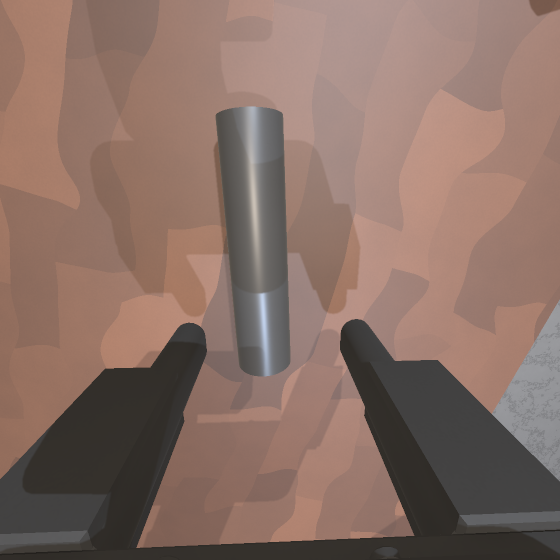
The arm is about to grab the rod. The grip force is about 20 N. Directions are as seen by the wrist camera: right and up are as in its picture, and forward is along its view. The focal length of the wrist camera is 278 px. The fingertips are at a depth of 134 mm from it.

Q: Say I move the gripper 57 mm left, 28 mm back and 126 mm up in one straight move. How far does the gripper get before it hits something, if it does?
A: About 70 mm

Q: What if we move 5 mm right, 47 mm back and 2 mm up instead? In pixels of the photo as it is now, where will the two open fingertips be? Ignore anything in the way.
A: (183, 369) and (389, 364)

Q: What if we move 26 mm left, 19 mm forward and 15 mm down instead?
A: (167, 361) and (284, 358)

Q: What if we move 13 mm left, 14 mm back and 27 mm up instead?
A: (167, 285) and (316, 282)
